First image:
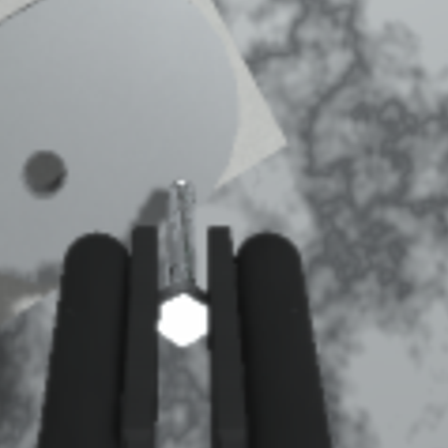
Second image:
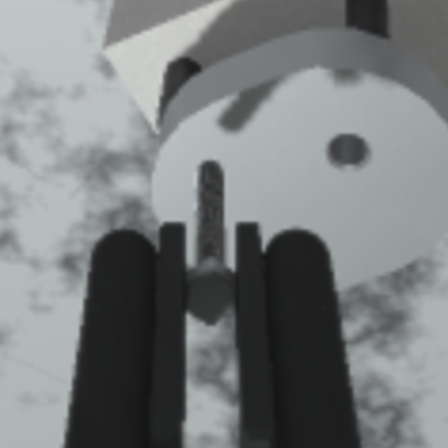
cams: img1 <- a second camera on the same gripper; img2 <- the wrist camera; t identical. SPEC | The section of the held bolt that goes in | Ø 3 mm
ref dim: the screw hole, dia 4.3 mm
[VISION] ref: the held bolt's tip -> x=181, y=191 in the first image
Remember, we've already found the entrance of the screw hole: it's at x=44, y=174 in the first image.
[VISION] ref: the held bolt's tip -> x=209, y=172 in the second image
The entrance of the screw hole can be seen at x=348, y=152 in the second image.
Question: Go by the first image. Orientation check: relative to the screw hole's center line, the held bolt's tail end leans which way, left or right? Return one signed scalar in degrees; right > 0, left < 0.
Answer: -5
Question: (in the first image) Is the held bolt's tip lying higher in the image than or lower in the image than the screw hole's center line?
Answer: Lower
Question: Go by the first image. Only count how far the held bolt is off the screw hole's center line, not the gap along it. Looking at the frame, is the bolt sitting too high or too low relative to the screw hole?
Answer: Too low
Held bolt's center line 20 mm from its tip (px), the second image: x=210, y=277
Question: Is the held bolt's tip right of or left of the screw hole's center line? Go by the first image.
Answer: Right
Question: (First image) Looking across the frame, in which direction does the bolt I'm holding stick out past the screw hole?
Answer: To the right.
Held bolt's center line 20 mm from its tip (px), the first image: x=182, y=297
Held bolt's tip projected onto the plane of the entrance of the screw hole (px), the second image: x=213, y=136
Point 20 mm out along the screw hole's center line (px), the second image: x=351, y=305
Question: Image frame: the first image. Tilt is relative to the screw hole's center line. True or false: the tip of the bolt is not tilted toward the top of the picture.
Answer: False
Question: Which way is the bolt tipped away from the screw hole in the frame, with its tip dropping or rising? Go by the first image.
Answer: rising
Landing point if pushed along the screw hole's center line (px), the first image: x=177, y=182
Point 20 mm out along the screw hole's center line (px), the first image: x=43, y=213
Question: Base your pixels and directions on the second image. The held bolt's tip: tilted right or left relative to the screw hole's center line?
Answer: Left
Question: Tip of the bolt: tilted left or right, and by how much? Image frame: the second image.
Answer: Left by 4°
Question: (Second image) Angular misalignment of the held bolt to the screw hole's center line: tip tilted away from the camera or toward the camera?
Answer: Away
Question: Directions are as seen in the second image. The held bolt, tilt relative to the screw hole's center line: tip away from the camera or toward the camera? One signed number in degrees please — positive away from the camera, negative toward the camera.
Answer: +17
